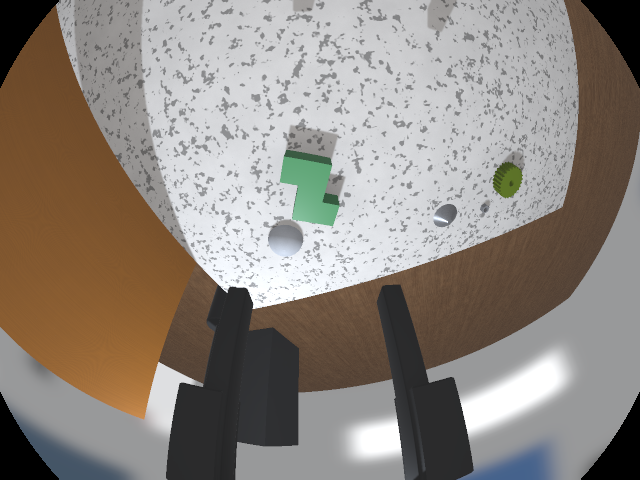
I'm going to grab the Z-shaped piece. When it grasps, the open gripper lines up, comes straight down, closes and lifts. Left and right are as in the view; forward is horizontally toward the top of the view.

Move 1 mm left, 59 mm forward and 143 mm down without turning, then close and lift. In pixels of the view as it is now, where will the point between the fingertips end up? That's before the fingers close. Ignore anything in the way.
(311, 138)

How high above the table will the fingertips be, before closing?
7 mm

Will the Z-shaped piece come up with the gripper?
No.

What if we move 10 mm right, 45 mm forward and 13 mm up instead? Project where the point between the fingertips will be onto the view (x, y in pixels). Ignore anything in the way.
(336, 260)

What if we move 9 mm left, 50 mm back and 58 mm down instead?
(305, 278)

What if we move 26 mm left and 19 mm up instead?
(269, 323)

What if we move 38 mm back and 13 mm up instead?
(316, 341)
